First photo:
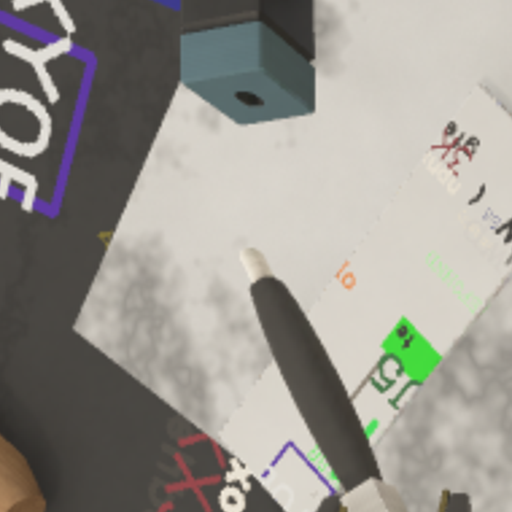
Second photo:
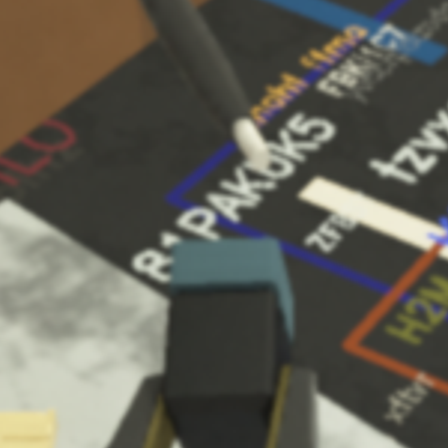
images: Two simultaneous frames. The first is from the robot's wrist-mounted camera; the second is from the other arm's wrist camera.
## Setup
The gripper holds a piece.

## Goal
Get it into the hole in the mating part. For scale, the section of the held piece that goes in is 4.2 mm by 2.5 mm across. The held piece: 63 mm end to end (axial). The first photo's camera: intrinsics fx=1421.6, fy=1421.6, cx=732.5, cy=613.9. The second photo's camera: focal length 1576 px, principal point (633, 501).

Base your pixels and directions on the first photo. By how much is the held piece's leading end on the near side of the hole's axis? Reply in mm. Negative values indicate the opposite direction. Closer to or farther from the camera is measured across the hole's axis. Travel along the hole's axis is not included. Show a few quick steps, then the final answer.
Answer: The first photo: leading end at (251, 254), hole at (249, 99)
The second photo: leading end at (261, 160), hole at (234, 272)
Let g be the gap along the axis, d the offset away from the first photo's camera, and s the offset to the right in the first photo
s ≈ 0.1 mm
In the first photo it looks 20.6 mm out along the axis: 0.91 g + 0.43 d = 20.6
In the second photo it looks 15.1 mm out along the axis: 0.81 g - 0.42 d - 0.41 s = 15.1
Solving: g = 20.8 mm, d = 4.0 mm
Answer: -4.0
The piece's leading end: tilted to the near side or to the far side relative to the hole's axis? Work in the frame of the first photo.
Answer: far side
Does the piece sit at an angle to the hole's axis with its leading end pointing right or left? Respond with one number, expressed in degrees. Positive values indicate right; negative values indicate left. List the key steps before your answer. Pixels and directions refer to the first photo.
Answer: Leading end at (251, 254)
30 mm back along its center line: (337, 431)
If it were straight, that would be at (252, 465)
The difference has a component of 84.3 px right
At about 7.65 px/mm, that's 84.3 / 7.65 = 11.0 mm
Its back end leans asin(11.0 / 30) = 22° that way, so its leading end points left
Answer: -22
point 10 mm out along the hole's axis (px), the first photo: (249, 168)
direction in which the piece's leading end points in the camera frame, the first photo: [-0.47, -0.85, 0.23]
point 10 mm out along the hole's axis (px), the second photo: (238, 209)
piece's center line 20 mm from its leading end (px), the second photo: (198, 58)
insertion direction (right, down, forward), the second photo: [0.08, 0.88, -0.46]
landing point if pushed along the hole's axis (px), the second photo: (256, 288)
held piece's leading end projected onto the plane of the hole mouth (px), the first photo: (250, 112)
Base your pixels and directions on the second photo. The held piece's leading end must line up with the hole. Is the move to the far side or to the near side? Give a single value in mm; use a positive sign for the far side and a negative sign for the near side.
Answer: -3.0
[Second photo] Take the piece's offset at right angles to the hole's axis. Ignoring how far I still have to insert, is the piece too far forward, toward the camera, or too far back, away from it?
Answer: It's too far back.
